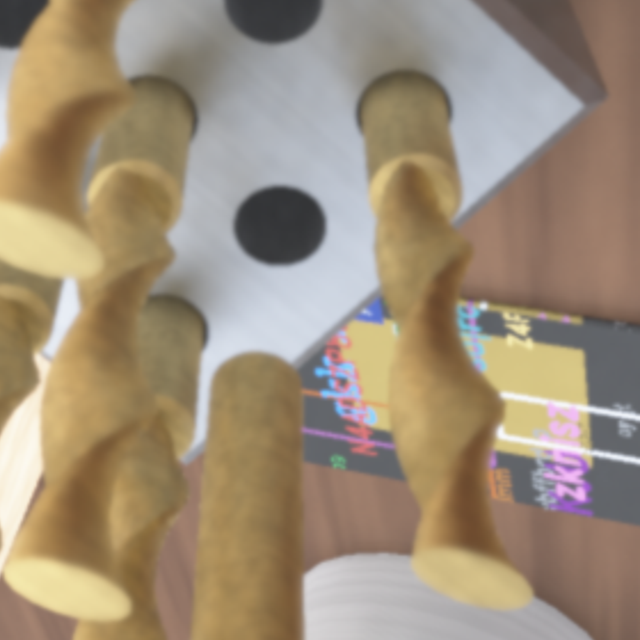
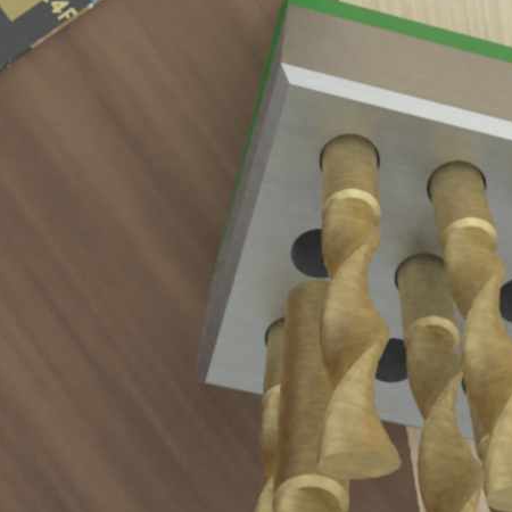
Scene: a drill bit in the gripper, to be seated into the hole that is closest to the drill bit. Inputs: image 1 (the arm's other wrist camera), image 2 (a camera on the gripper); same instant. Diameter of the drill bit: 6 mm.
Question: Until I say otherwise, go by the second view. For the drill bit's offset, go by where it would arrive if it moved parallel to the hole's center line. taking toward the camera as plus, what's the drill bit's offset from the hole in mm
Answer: +3.6 mm

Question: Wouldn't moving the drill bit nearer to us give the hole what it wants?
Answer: No
